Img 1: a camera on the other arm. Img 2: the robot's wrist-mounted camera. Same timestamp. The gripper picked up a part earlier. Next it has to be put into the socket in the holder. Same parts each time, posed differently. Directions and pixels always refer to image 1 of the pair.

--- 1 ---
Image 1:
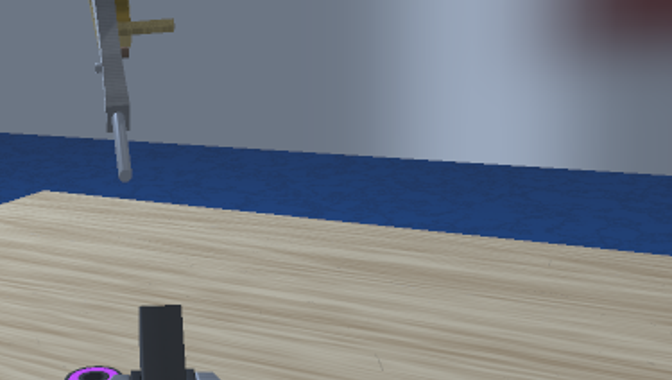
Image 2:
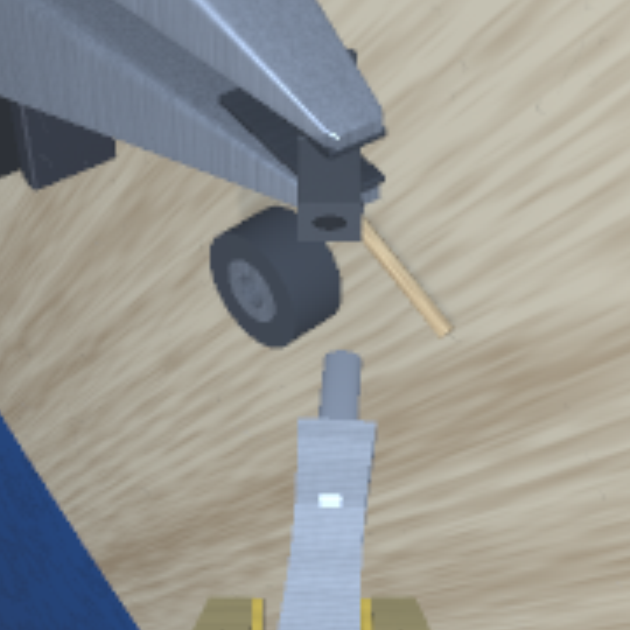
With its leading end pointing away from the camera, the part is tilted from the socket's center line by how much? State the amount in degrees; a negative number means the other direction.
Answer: 4
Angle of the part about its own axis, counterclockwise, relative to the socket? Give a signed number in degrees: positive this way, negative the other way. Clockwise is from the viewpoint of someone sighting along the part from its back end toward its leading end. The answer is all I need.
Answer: 0
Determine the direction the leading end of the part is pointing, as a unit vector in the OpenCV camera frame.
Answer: [0.12, 0.87, -0.49]

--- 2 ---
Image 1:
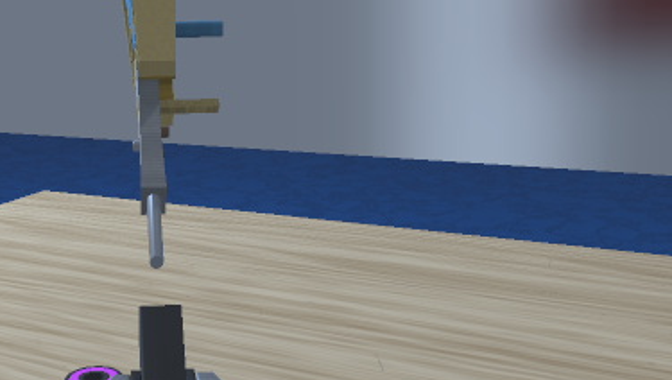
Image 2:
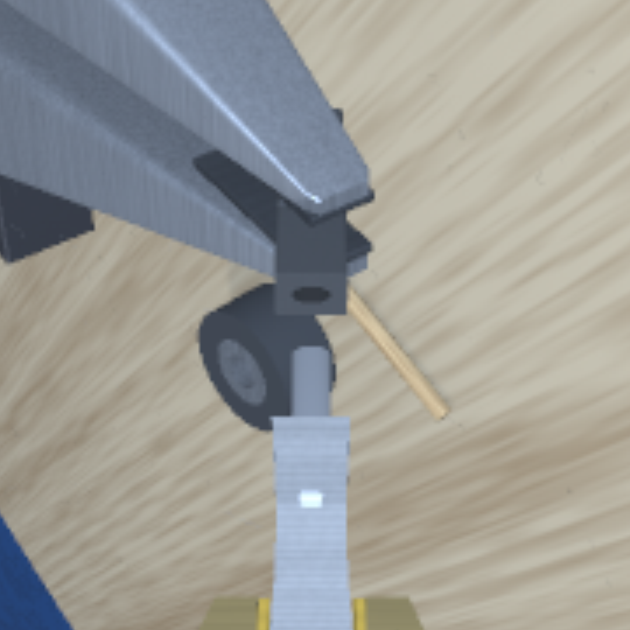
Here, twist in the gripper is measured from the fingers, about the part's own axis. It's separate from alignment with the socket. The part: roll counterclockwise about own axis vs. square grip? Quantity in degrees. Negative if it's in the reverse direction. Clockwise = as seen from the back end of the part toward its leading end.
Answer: 0
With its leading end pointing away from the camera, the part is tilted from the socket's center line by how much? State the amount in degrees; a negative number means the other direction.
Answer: 0
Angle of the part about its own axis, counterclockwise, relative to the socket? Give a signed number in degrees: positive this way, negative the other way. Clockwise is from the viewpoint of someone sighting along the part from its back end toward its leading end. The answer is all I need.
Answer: 0
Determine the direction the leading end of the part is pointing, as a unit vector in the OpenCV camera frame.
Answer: [0.04, 0.83, -0.55]

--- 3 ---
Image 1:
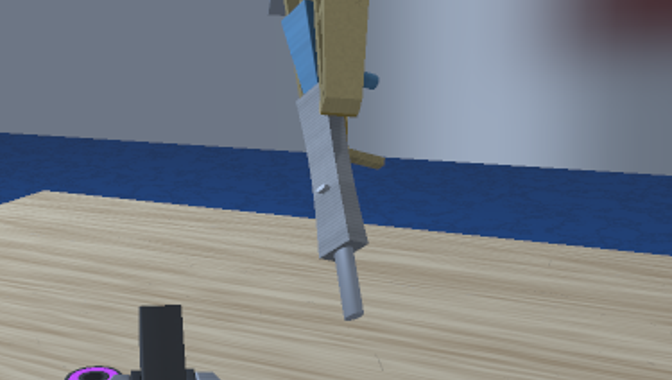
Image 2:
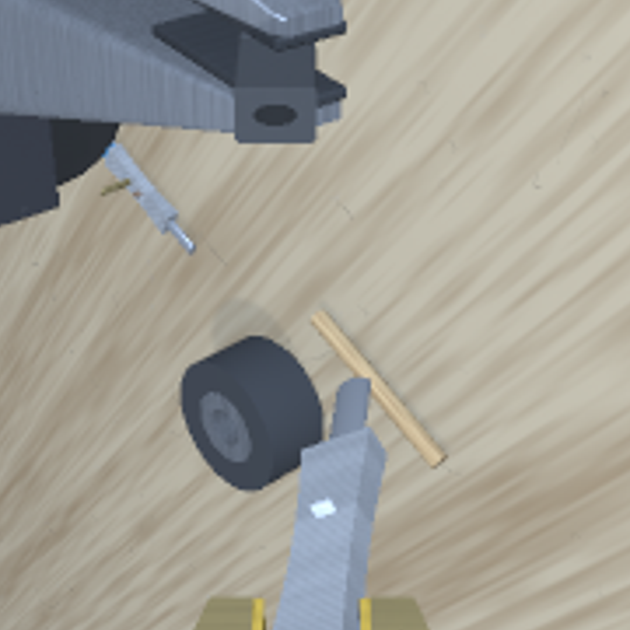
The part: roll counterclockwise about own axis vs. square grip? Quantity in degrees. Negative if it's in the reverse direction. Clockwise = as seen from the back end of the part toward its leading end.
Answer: 28
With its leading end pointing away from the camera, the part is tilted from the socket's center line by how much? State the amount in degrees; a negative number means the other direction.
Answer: 6
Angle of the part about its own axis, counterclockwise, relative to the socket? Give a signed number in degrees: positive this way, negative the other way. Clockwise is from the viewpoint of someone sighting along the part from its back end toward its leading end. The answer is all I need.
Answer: 28
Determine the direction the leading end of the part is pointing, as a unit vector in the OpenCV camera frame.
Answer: [0.06, 0.89, -0.46]

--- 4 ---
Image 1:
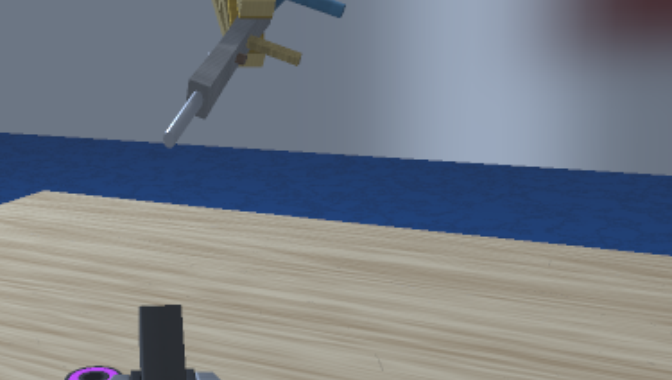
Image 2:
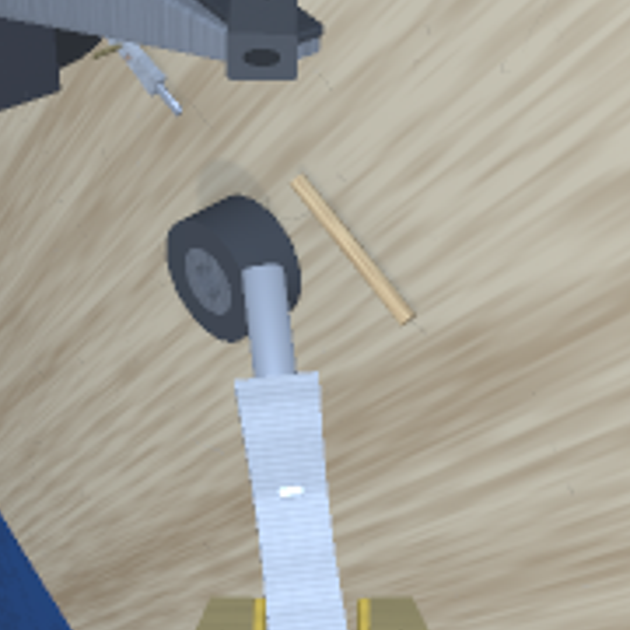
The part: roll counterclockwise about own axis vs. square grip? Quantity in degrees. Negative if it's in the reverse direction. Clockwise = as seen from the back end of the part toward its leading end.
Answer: -2
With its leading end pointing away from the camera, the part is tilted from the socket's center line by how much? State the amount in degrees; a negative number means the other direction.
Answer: -11
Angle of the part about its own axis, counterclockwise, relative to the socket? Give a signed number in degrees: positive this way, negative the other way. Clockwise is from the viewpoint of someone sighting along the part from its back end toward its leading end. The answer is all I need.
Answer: 1
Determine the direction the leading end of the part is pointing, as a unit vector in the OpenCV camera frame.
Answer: [-0.45, 0.66, -0.61]

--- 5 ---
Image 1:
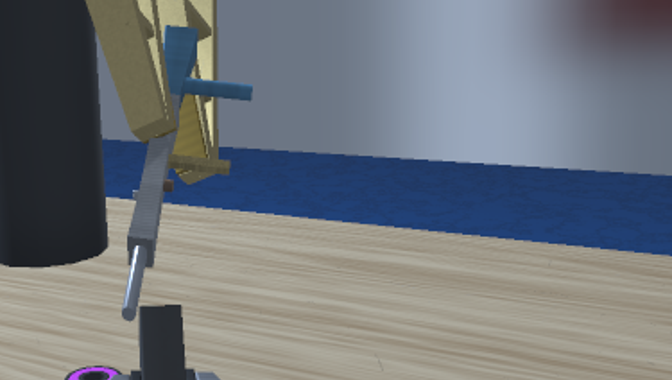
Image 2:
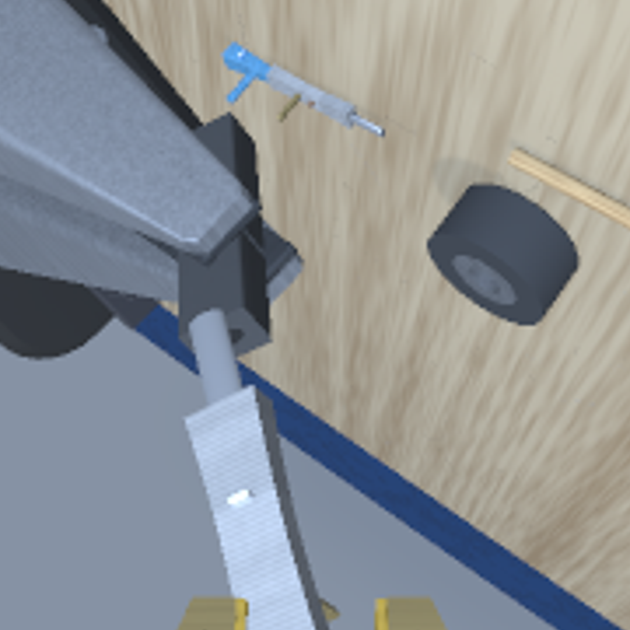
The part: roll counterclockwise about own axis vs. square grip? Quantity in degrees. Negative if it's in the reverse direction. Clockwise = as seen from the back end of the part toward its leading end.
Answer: 27
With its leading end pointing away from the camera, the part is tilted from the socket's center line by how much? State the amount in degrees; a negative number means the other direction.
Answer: -4
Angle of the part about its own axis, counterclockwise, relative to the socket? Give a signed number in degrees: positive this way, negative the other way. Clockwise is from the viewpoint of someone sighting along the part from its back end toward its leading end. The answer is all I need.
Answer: -1
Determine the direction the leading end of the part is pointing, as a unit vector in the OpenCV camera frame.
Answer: [-0.15, 0.78, -0.61]

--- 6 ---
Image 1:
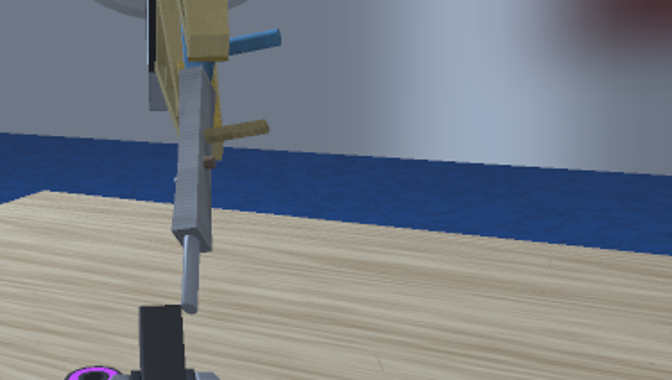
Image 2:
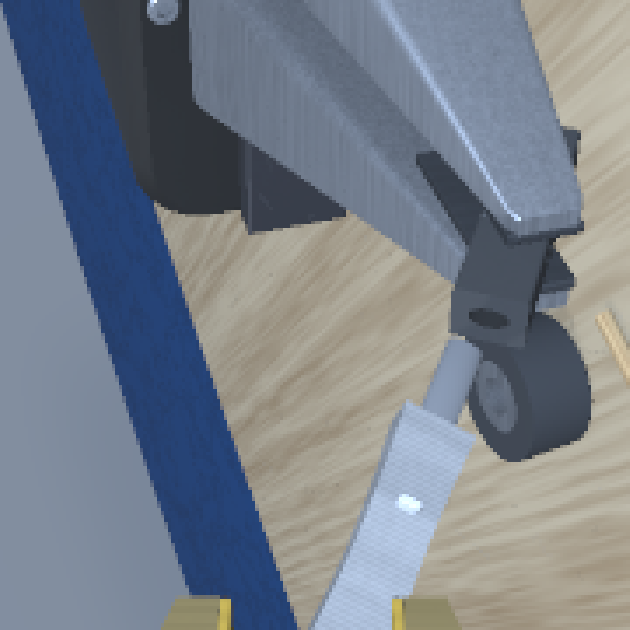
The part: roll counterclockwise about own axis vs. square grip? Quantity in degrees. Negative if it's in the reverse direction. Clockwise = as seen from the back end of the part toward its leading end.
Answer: -20
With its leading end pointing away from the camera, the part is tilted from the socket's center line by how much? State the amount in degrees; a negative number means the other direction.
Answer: 2
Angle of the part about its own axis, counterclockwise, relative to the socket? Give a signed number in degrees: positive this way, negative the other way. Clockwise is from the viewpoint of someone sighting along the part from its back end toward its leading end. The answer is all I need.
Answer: -21
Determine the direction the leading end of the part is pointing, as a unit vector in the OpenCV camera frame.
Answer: [-0.06, 0.85, -0.52]
